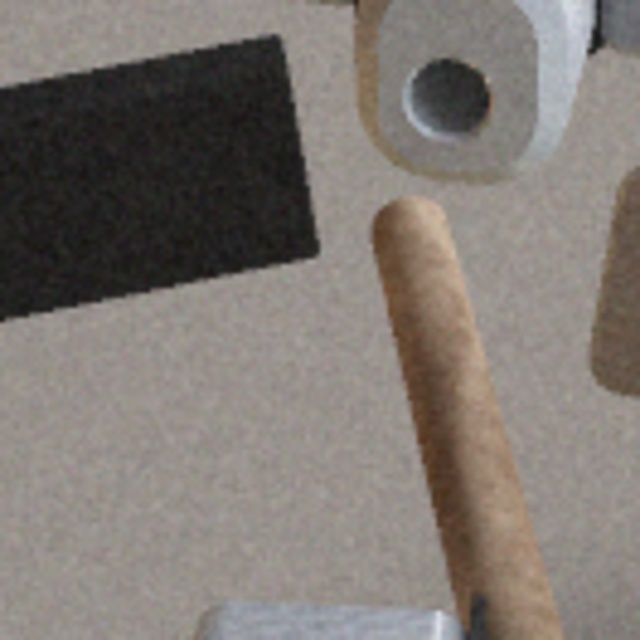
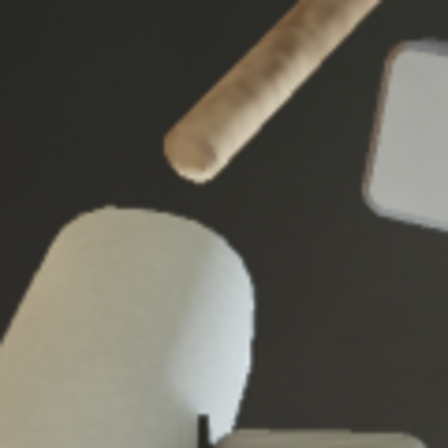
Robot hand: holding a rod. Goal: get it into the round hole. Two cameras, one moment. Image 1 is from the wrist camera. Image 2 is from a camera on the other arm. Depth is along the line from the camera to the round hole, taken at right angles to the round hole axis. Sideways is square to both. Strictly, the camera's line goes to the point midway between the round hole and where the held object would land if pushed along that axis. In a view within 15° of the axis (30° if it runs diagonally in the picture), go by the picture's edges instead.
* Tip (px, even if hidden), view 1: (407, 223)
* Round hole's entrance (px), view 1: (448, 100)
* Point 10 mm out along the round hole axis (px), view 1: (424, 160)
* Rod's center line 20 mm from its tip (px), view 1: (456, 414)
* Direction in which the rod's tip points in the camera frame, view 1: [-0.18, -0.49, 0.85]
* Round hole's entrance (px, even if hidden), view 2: (144, 282)
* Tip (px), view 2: (186, 158)
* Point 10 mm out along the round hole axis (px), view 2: (172, 214)
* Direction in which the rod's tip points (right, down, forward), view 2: [-0.58, 0.43, -0.69]
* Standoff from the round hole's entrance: 15.8 mm
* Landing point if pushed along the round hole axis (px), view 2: (143, 261)
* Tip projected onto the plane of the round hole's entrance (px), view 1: (446, 123)
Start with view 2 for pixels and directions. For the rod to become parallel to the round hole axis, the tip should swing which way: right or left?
Right
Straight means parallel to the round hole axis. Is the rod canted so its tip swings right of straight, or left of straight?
Left
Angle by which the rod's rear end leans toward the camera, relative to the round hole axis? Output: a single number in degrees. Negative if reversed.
12
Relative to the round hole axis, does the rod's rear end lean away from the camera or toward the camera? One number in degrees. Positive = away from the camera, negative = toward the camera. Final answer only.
-12
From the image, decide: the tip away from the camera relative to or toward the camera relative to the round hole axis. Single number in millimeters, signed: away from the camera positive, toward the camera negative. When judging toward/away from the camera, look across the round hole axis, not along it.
-1.7
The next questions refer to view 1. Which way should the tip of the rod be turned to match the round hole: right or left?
Right
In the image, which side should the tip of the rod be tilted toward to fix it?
Right
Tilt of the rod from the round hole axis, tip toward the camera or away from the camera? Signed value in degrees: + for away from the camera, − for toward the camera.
0
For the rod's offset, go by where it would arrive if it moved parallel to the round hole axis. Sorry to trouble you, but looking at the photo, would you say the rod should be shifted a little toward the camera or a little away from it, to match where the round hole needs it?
toward
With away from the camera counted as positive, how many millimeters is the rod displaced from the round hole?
1.7 mm
